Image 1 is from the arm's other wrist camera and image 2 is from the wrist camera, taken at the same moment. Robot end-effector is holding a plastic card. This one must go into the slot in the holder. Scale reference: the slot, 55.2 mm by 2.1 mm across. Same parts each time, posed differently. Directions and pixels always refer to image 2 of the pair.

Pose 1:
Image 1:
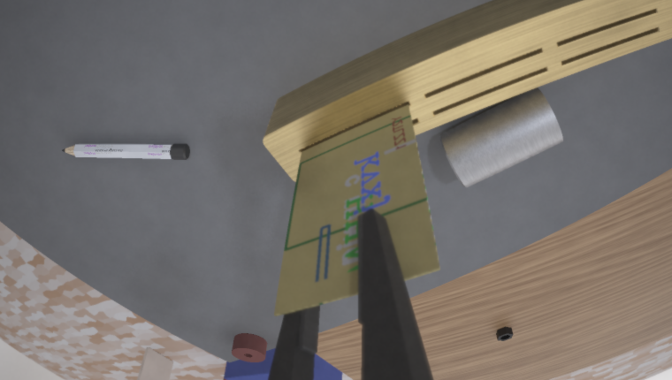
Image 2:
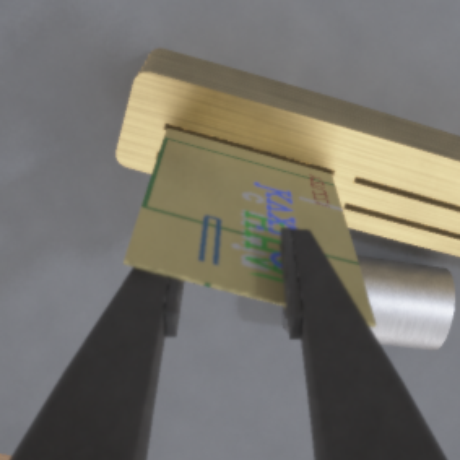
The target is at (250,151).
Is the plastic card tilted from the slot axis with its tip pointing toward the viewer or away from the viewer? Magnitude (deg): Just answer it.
0°
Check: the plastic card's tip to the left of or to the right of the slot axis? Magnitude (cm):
left, 0.01 cm
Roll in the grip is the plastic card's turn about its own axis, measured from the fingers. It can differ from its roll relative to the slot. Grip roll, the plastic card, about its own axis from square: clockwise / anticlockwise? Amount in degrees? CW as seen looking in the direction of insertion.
clockwise, 15°
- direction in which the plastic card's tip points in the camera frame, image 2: [0.02, -0.35, 0.94]

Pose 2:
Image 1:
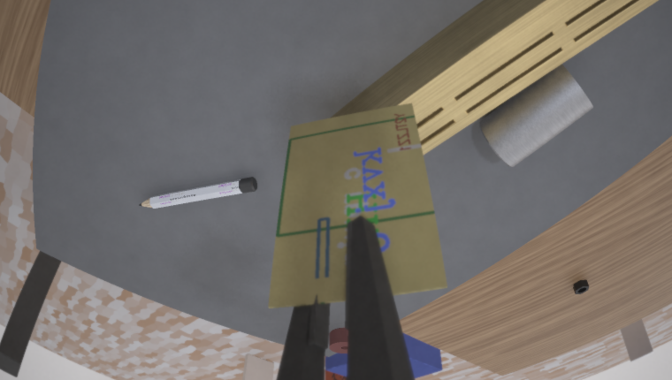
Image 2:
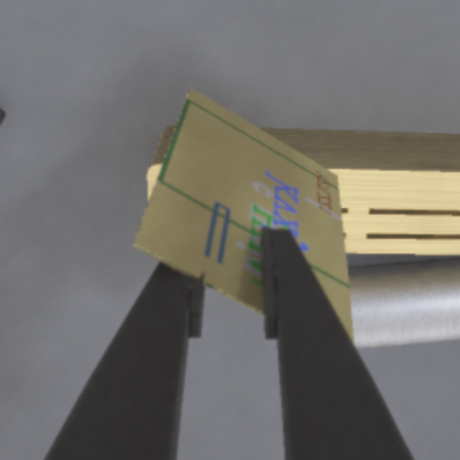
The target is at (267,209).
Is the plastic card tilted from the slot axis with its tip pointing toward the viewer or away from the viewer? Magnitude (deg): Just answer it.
toward, 3°
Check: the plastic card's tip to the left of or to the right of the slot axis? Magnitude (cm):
left, 0.06 cm
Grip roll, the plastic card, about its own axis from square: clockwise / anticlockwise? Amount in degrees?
clockwise, 31°
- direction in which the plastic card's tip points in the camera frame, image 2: [0.08, -0.44, 0.89]

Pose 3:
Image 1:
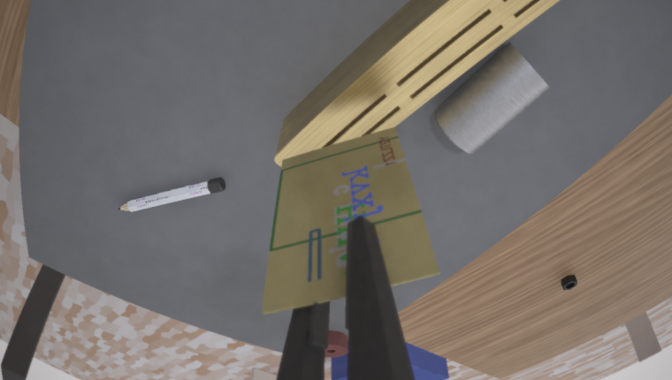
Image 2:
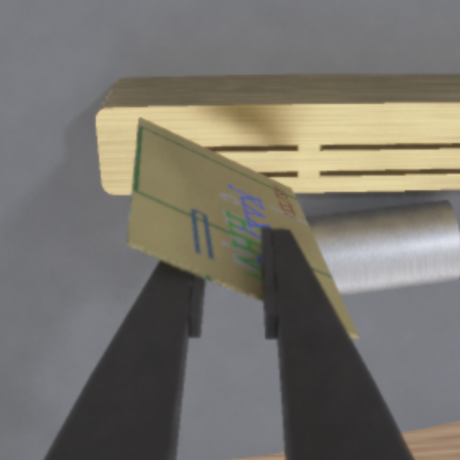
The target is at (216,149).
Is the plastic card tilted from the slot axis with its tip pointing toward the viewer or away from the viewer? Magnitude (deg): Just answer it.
away, 3°
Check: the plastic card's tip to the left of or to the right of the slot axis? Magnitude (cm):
right, 0.01 cm
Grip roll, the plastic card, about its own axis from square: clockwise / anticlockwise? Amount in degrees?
clockwise, 27°
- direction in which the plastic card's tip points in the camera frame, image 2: [-0.09, -0.34, 0.94]

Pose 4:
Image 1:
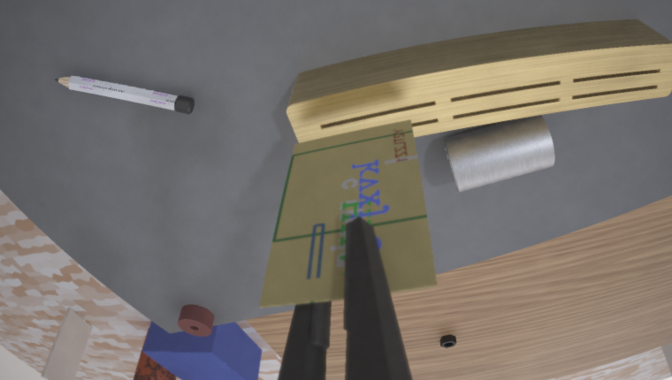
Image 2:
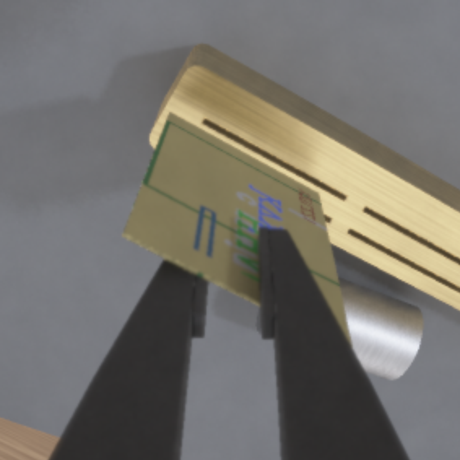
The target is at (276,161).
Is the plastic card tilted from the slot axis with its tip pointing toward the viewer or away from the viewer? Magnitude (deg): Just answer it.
away, 1°
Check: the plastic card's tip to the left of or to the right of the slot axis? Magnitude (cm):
left, 0.98 cm
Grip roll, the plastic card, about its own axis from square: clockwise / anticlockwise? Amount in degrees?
clockwise, 29°
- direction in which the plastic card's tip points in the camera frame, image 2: [0.03, -0.34, 0.94]
